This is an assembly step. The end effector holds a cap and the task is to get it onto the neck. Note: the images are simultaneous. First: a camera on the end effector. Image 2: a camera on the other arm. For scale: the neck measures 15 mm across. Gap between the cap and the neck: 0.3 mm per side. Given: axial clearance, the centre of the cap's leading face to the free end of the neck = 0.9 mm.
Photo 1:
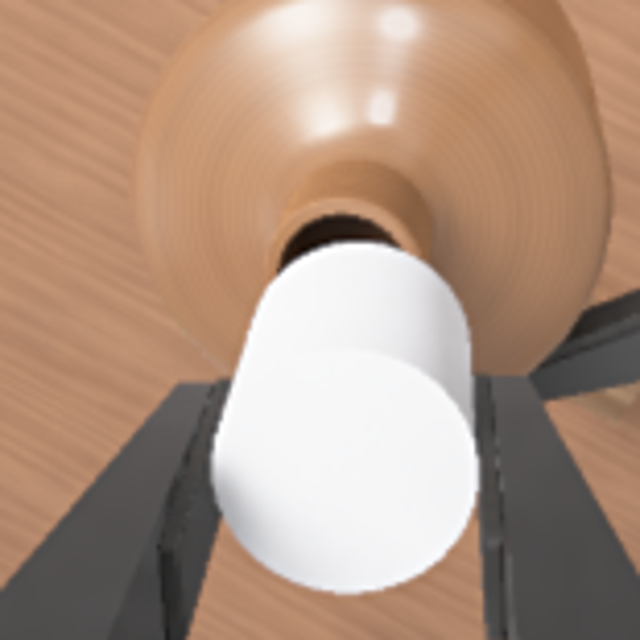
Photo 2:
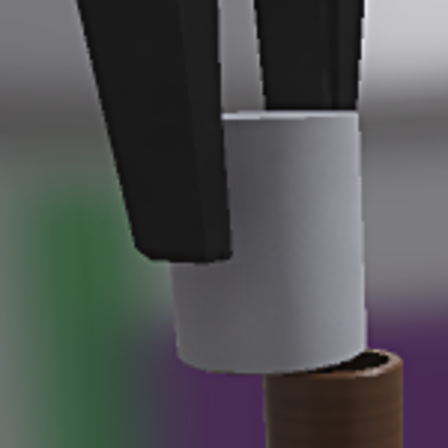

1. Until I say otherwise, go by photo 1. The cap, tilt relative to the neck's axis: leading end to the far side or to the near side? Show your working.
If it were straight, the cap would be seen about 24° from end-on
It's seen about 23° from end-on
Its back end leans 24 - 23 = 1° to the near side, so its leading end points to the far side
Answer: Far side

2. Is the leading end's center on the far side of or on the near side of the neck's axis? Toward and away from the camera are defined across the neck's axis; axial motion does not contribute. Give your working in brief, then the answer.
Photo 1: leading end at (360, 346), neck at (343, 276)
Photo 2: leading end at (273, 350), neck at (332, 360)
Let g be the gap along the axis, d the offset away from photo 1's camera, and s the offset to the right in photo 1
s ≈ 3.3 mm
In photo 1 it looks 5.6 mm out along the axis: 0.37 g + 0.93 d - 0.03 s = 5.6
In photo 2 it looks 1.2 mm out along the axis: 0.98 g + 0.14 d - 0.14 s = 1.2
Solving: g = 0.9 mm, d = 5.8 mm
Answer: Far side

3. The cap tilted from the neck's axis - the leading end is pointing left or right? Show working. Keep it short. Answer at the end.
Leading end at (360, 346)
20 mm back along its center line: (347, 445)
If it were straight, that would be at (333, 448)
The difference has a component of 12.6 px right
At about 12.67 px/mm, that's 12.6 / 12.67 = 1.0 mm
Its back end leans asin(1.0 / 20) = 3° that way, so its leading end points left
Answer: Left

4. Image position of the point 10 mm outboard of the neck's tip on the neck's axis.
(329, 318)

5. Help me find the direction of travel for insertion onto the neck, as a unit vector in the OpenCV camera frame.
[0.09, -0.24, 0.97]

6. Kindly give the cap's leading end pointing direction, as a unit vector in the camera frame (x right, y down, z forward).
[0.04, -0.22, 0.97]

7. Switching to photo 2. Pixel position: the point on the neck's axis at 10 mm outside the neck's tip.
(330, 266)

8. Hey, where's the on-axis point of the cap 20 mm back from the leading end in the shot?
(261, 160)

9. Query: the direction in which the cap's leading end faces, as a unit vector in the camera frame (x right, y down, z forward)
[0.02, 0.95, 0.31]

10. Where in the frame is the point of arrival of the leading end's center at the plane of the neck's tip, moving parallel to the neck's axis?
(273, 358)

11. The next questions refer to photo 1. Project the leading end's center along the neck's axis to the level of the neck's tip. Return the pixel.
(361, 342)
